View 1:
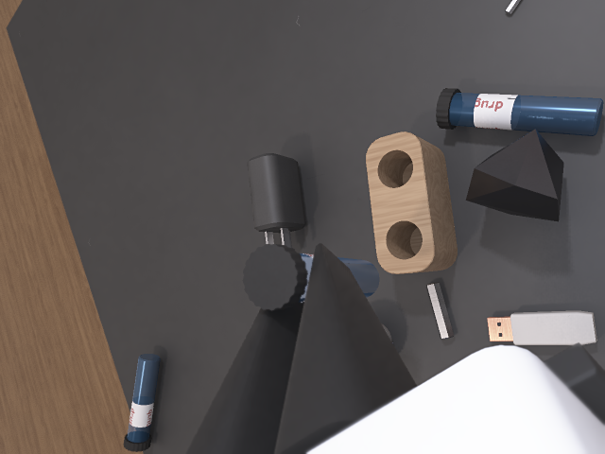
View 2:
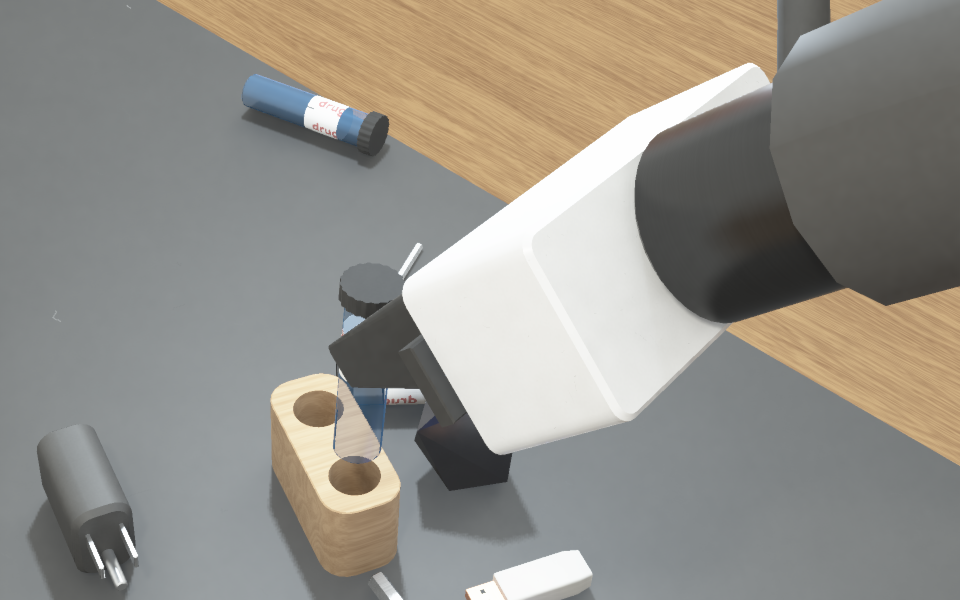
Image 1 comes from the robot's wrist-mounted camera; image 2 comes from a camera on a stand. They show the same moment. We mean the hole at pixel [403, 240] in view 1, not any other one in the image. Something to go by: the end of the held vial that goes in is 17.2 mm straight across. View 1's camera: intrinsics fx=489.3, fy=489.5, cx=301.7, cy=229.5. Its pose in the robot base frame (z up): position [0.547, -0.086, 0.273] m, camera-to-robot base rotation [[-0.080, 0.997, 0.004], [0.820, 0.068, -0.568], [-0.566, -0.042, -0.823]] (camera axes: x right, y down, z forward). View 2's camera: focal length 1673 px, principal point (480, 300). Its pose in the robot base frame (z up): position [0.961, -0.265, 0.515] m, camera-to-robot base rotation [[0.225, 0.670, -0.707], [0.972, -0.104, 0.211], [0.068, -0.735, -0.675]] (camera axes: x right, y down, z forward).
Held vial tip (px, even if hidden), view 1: (362, 279)
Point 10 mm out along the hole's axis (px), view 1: (395, 239)
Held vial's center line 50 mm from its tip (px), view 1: (307, 277)
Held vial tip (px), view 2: (356, 448)
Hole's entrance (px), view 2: (354, 475)
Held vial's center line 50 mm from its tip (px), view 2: (367, 340)
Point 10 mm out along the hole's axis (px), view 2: (355, 457)
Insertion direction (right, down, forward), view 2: [-0.07, 0.73, 0.67]
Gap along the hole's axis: 0.0362 m
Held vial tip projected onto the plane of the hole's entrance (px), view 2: (355, 514)
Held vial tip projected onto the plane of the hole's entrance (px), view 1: (395, 276)
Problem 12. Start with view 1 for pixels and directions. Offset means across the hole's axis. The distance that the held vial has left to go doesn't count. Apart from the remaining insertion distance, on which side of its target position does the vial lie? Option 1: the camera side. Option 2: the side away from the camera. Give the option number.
2
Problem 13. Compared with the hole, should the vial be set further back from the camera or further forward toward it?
Further forward
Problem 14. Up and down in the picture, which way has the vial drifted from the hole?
Down
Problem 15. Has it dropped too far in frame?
Yes
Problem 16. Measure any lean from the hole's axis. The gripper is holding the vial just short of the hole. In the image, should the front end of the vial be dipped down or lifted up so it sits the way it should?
up
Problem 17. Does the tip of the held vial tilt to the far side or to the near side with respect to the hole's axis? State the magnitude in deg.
Far side, 4°
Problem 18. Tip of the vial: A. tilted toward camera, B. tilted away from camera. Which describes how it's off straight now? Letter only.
B
